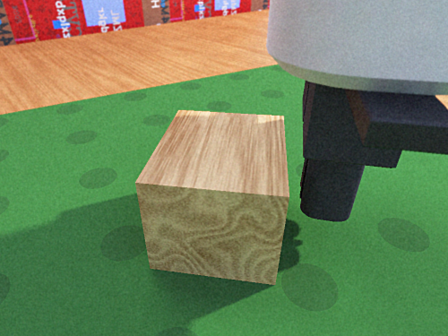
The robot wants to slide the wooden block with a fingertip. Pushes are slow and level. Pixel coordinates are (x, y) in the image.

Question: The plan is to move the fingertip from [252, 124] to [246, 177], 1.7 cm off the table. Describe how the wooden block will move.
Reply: It slides, and turns clockwise by about 15° (seen from above).
